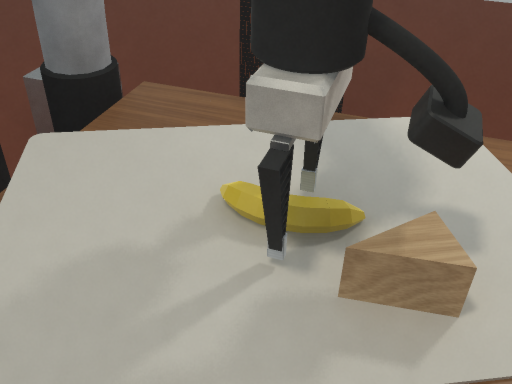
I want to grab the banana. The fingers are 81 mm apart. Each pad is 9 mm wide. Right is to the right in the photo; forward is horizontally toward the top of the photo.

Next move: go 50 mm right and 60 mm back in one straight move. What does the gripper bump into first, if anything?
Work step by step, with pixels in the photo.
Path of the gripper's tip: (293, 219) to (370, 274)
Height above the table: 7 mm to 7 mm
After 30 mm, a finger hits the banana at (339, 206).
Answer: The banana
